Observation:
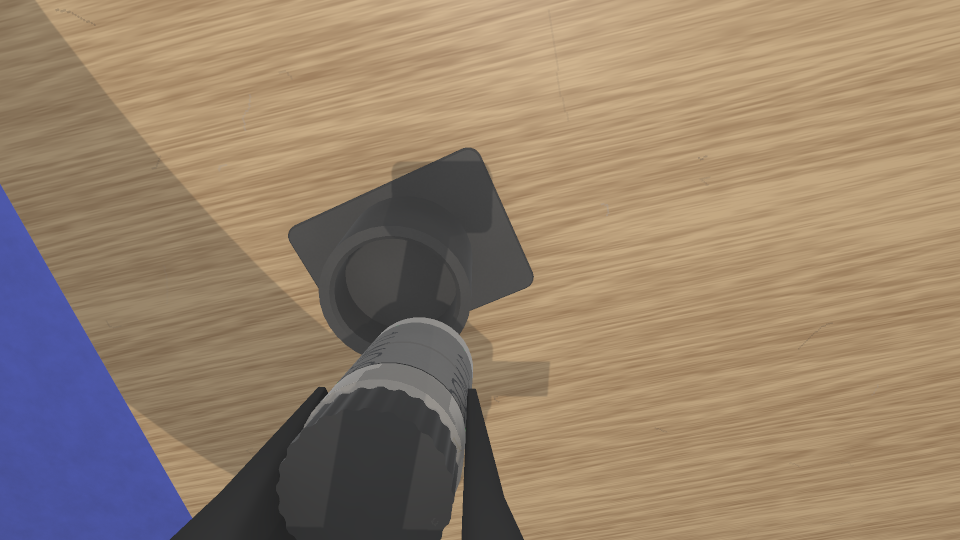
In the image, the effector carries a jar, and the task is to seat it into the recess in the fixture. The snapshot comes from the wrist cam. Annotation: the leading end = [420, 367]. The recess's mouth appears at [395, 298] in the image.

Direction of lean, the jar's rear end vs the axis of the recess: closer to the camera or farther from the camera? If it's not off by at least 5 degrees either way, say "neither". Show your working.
If it were straight, the jar would be seen about 33° from end-on
It's seen about 19° from end-on
Its rear end leans 33 - 19 = 14° closer to the camera, so its leading end points farther from the camera
Final answer: closer

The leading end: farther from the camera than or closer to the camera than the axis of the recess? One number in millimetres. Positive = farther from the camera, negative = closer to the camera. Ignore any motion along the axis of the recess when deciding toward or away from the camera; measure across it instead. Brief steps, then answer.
Leading end at [420, 367], recess at [395, 298]
Gap along the axis ≈ 23.4 mm
Pushed straight in, it lands at [427, 334]
Its miss has a component of 27.1 px farther from the camera
Scale that way ≈ 2.36 px/mm
Offset = 27.1 / 2.36 = 11.5 mm
Final answer: +11.5

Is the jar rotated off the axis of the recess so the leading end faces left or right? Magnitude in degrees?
right, 5 degrees

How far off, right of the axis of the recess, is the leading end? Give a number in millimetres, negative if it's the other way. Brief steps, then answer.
Leading end at [420, 367], recess at [395, 298]
Gap along the axis ≈ 23.4 mm
Pushed straight in, it lands at [427, 334]
Its miss has a component of 40.0 px right
Scale that way ≈ 2.67 px/mm
Offset = 40.0 / 2.67 = 15.0 mm
Final answer: +15.0

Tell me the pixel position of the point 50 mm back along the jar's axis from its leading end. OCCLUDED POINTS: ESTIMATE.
[393, 428]

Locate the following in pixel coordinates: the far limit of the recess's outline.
[382, 349]

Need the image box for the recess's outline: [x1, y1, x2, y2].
[334, 240, 456, 351]

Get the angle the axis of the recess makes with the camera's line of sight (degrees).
27 degrees

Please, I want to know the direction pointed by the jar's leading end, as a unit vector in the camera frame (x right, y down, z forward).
[0.02, -0.12, 0.99]
